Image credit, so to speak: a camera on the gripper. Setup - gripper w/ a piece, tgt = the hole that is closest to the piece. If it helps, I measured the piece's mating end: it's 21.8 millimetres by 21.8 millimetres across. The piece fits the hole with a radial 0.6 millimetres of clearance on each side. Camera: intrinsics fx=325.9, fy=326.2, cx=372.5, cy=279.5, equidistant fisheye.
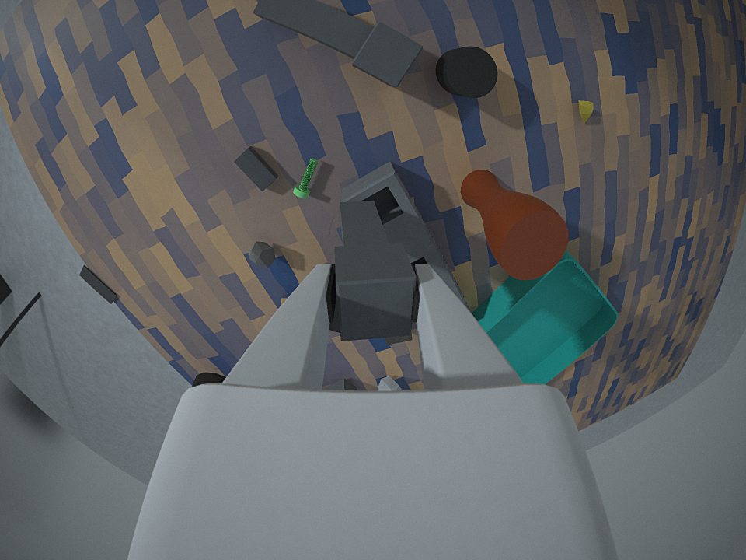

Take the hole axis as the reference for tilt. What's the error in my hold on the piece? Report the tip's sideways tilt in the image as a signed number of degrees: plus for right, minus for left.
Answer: -3.1°
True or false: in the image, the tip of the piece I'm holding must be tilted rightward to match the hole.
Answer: True
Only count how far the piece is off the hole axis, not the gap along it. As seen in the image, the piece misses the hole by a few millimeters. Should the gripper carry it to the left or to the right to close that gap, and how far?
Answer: To the right, 17 mm
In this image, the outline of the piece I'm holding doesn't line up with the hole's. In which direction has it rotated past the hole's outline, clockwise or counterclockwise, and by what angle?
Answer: Clockwise, 30.3°.
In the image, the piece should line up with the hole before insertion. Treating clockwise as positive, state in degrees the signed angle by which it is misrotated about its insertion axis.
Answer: +30.3°
